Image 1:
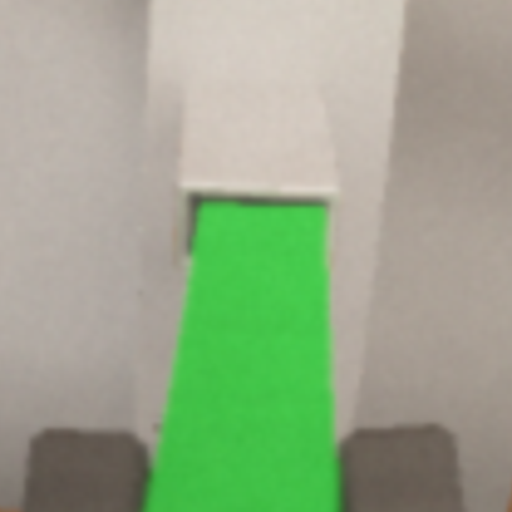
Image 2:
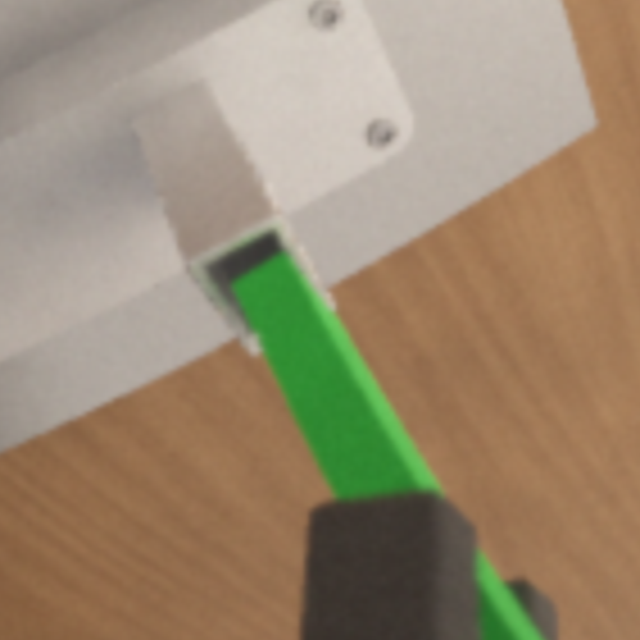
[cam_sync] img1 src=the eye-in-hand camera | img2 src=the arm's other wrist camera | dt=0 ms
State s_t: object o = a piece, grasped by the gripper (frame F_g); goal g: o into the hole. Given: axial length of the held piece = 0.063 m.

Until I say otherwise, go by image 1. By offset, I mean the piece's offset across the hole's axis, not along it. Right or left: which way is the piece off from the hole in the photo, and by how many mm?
Right, 0.9 mm

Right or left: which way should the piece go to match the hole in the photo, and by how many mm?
Left, 0.9 mm

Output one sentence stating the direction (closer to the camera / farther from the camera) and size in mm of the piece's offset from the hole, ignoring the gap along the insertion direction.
The piece is 1.5 mm closer to the camera.

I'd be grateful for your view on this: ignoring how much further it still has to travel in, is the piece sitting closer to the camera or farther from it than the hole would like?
closer

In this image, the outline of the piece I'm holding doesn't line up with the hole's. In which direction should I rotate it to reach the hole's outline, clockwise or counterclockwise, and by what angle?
Clockwise, 4°.

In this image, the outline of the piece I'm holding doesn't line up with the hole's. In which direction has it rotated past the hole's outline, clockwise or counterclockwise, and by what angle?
Counterclockwise, 4°.

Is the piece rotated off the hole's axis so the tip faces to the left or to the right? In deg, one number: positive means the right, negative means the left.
3
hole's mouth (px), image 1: (256,232)
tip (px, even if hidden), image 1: (263,230)
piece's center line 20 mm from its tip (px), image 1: (257,327)
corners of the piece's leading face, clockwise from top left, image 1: (207,207), (319,207), (319,251), (208,250)
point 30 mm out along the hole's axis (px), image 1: (262,388)
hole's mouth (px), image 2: (265,291)
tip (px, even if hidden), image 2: (284,299)
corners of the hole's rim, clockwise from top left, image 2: (203,268), (272,232), (322,310), (258,344)
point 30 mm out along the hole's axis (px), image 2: (364,481)
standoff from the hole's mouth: 2.1 mm
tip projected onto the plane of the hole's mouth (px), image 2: (279,288)
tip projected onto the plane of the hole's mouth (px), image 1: (263,221)
